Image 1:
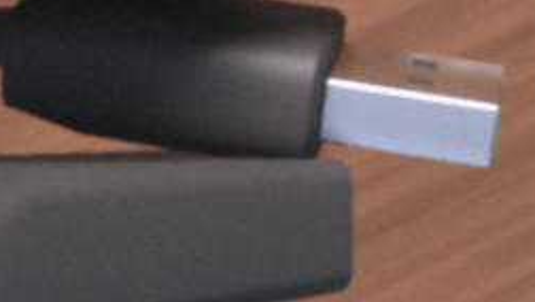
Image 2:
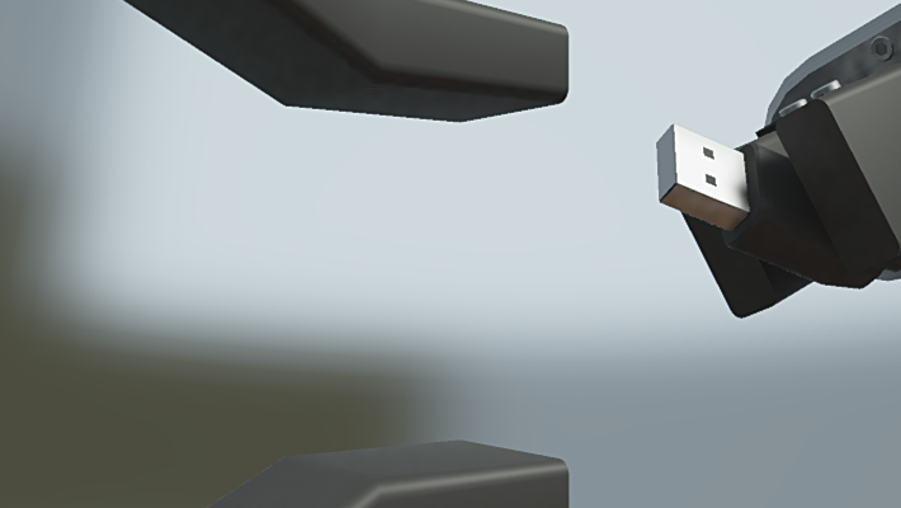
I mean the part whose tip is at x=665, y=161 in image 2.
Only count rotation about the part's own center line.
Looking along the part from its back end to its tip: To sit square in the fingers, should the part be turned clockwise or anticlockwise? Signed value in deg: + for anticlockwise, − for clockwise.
14

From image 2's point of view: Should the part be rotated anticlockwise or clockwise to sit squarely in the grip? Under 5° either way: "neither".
Clockwise
